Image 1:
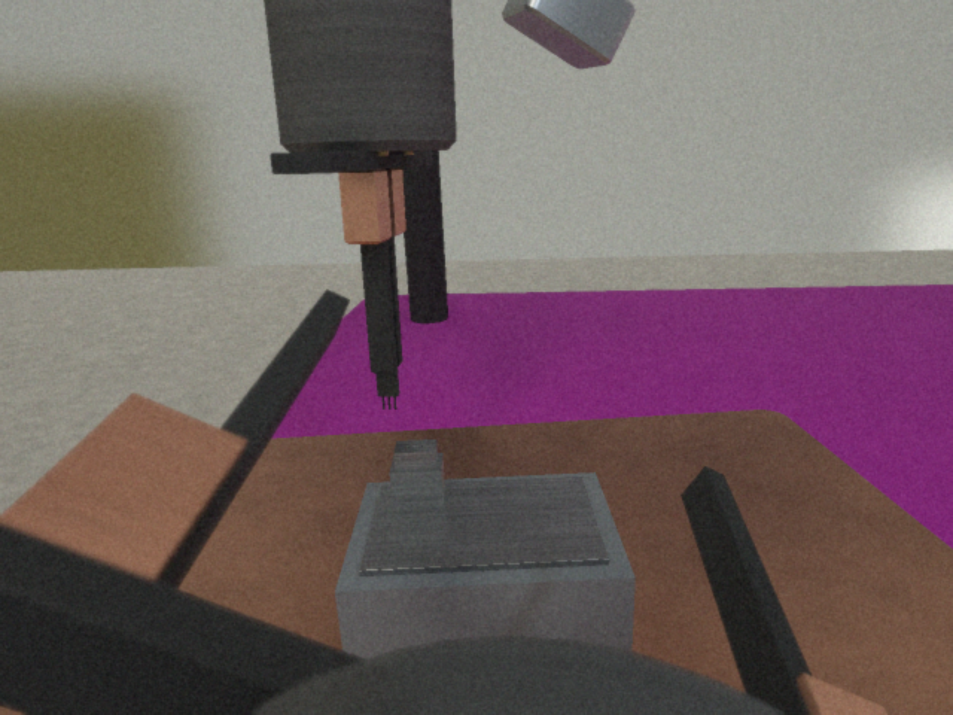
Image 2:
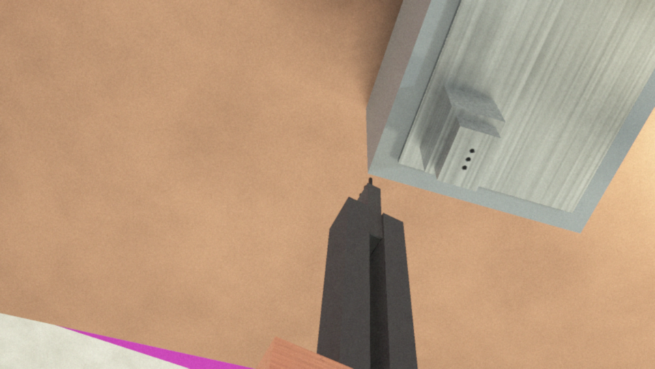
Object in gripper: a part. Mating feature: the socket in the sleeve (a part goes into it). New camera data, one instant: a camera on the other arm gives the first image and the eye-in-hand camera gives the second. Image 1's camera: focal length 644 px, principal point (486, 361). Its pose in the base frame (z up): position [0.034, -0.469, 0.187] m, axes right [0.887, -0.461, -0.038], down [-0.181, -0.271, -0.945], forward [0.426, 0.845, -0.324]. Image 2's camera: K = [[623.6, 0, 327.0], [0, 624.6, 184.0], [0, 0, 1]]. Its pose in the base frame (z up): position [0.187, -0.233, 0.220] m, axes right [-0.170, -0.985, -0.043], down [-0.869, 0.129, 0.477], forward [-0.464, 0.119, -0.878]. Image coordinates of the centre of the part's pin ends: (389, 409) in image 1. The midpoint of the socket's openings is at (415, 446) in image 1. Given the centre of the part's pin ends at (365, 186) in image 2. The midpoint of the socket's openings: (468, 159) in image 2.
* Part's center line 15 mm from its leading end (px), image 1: (387, 376)
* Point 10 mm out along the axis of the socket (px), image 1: (413, 423)
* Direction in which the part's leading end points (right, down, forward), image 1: [0.02, 0.95, 0.31]
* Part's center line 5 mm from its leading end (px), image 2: (365, 196)
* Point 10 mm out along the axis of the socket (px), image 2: (474, 177)
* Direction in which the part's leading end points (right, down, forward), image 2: [0.06, -0.46, 0.89]
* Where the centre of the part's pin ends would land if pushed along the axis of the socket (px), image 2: (365, 175)
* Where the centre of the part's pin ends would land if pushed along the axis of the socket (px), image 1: (391, 422)
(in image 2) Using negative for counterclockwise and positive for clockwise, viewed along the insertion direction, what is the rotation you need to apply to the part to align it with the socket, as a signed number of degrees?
-10°
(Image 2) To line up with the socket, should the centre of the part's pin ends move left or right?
Right
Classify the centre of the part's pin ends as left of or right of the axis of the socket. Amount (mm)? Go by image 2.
Left, 26.9 mm
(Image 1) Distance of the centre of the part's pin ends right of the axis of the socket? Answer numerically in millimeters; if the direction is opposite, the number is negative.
-9.1
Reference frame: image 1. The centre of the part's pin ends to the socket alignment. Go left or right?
Right
